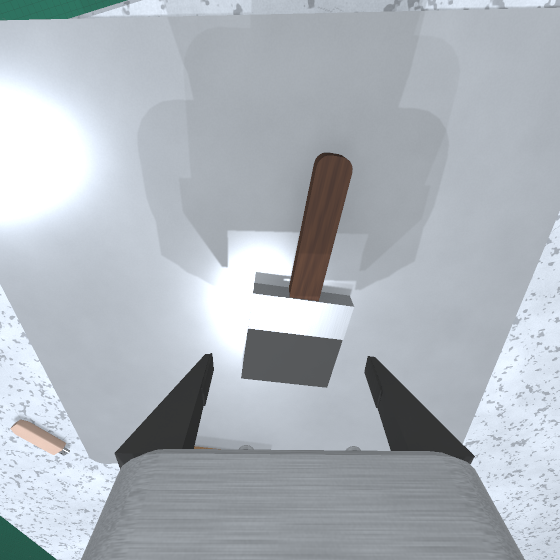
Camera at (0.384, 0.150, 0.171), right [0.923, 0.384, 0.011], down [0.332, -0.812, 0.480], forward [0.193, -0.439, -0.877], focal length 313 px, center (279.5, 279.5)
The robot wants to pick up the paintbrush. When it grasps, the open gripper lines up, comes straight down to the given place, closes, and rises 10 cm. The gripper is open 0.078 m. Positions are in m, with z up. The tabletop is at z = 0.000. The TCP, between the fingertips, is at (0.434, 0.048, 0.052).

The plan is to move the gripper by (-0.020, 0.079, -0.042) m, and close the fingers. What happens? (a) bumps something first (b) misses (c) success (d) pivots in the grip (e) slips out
c

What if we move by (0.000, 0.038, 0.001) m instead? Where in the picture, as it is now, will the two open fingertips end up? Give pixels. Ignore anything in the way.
(237, 304) and (407, 308)

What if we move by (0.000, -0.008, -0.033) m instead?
(219, 332) and (345, 334)

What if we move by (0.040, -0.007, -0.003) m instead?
(280, 388) and (421, 390)

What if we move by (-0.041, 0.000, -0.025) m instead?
(150, 309) and (291, 312)
